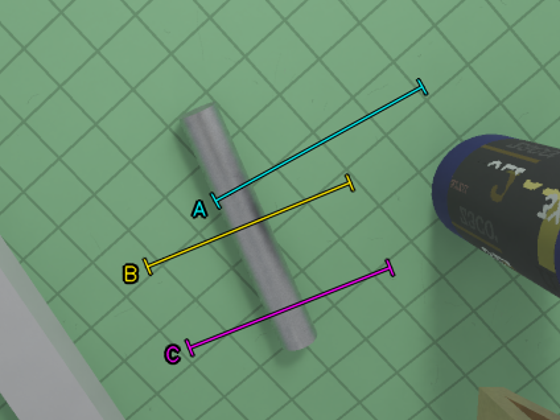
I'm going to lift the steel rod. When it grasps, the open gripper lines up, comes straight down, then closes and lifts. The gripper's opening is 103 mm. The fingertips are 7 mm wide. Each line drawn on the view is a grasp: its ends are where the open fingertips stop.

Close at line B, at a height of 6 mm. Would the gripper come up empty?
No.
